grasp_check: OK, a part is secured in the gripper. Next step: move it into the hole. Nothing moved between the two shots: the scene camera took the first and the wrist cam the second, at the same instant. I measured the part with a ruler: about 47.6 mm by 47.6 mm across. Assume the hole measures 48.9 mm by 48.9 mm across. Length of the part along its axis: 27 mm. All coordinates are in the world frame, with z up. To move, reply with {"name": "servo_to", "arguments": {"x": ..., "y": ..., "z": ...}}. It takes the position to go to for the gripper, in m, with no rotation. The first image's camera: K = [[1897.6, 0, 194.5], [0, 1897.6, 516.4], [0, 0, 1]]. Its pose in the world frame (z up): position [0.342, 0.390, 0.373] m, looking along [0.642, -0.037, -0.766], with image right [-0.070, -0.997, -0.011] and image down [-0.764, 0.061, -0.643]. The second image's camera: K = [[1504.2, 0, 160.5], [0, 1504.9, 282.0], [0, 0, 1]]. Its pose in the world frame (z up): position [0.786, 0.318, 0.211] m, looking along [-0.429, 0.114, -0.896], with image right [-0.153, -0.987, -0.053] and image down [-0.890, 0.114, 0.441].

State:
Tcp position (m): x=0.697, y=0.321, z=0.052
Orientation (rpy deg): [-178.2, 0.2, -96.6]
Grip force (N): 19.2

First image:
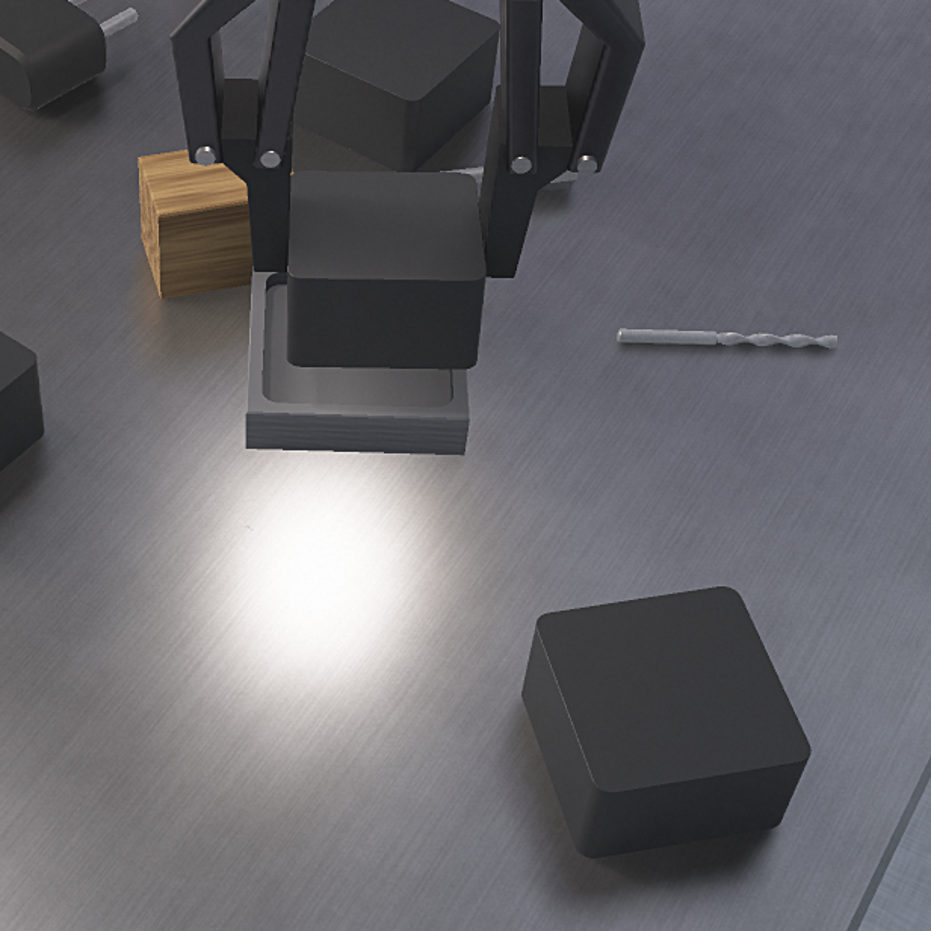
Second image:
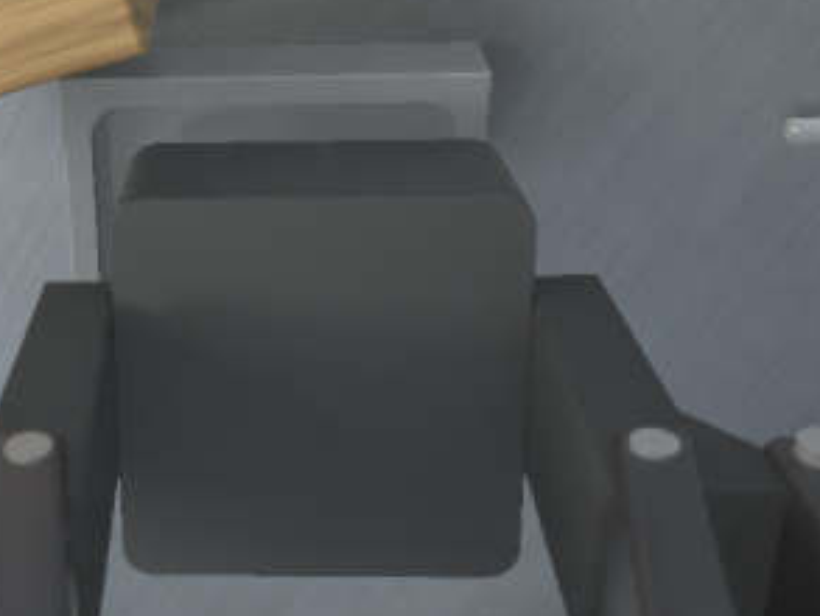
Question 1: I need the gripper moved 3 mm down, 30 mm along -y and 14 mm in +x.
{"name": "servo_to", "arguments": {"x": 0.711, "y": 0.291, "z": 0.049}}
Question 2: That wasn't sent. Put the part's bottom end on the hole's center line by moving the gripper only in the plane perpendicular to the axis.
{"name": "servo_to", "arguments": {"x": 0.699, "y": 0.326, "z": 0.052}}
